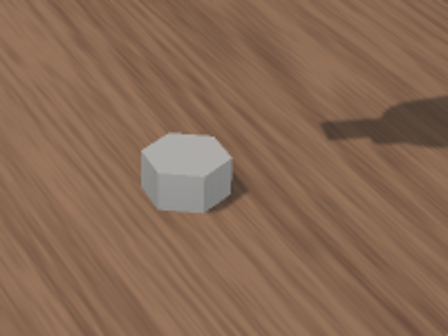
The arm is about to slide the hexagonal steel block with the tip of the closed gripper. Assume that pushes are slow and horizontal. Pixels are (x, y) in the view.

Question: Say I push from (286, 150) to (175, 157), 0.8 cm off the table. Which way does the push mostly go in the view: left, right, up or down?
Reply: left

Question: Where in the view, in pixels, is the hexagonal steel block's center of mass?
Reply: (186, 172)

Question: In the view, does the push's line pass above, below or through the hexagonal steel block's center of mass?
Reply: Above it

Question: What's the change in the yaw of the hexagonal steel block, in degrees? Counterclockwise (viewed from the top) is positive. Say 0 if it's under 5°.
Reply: 42
